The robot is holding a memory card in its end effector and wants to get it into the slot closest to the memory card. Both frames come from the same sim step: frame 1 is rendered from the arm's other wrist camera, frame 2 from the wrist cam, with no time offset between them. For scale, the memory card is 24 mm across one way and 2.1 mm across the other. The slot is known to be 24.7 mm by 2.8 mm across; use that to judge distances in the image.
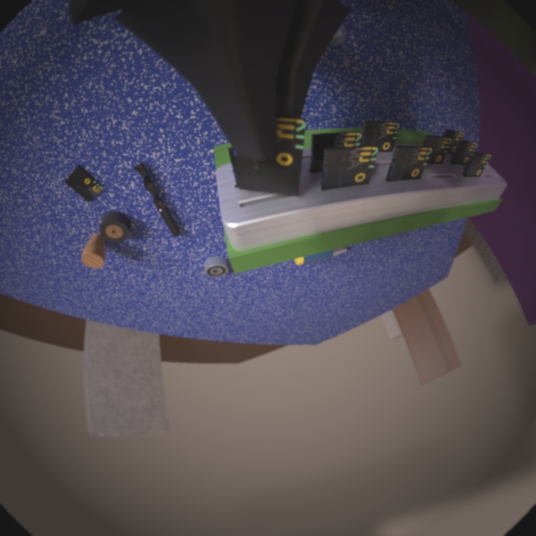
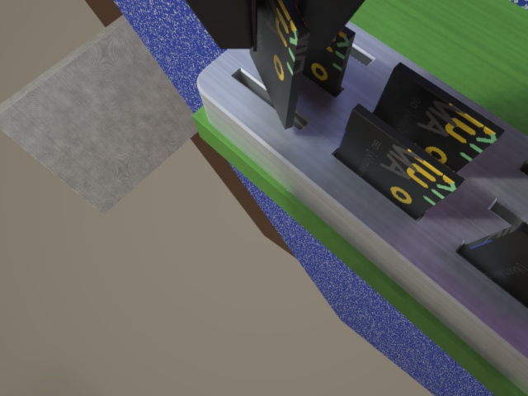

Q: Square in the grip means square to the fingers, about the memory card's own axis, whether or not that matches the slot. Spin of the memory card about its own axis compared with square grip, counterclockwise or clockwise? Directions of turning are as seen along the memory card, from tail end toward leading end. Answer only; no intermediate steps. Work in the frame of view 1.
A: counterclockwise
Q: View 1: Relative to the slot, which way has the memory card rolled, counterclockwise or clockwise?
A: clockwise
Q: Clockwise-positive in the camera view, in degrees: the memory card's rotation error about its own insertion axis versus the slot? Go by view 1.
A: 25°
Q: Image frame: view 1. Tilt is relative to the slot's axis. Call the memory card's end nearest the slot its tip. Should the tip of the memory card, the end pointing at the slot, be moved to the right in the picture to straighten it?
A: Yes
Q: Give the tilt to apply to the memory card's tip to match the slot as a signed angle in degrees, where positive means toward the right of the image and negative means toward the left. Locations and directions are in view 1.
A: +4°
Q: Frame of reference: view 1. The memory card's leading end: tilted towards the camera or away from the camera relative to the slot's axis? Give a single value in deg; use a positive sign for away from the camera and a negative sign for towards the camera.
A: 0
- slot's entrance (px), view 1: (269, 197)
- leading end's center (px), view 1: (268, 191)
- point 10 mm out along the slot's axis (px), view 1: (267, 178)
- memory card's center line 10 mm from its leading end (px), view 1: (268, 170)
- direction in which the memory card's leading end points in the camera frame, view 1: [0.01, 0.52, 0.86]
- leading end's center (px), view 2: (270, 89)
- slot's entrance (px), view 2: (269, 98)
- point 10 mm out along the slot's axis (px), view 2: (269, 72)
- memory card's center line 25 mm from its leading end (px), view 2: (273, 11)
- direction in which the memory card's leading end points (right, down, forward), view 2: [-0.01, 0.28, 0.96]
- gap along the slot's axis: 3.3 mm
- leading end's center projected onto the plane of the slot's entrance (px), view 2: (270, 97)
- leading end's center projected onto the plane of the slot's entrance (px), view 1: (269, 197)
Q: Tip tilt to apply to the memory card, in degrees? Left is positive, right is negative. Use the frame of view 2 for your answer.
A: -2°
